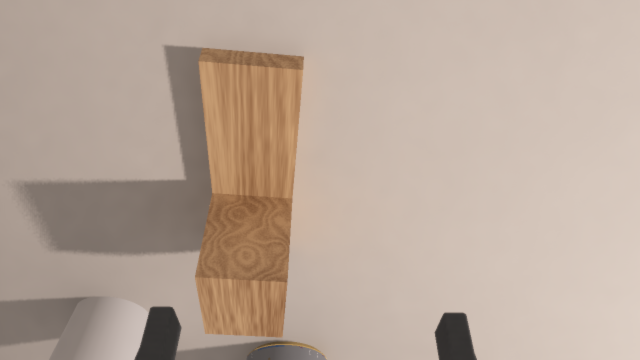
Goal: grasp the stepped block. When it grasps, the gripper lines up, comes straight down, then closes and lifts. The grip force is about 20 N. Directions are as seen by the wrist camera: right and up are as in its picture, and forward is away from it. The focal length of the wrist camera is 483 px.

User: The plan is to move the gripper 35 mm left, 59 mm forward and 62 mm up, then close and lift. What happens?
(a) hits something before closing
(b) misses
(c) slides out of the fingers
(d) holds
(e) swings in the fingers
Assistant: b

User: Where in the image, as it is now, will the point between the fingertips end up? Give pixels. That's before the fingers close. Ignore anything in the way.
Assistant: [219, 111]

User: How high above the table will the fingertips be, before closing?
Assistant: 39 mm

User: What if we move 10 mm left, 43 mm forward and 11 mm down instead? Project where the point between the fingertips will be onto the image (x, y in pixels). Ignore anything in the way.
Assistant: [281, 316]

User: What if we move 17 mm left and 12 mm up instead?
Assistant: [241, 271]

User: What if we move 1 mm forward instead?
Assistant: [308, 318]

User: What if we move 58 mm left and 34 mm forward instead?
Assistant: [135, 289]
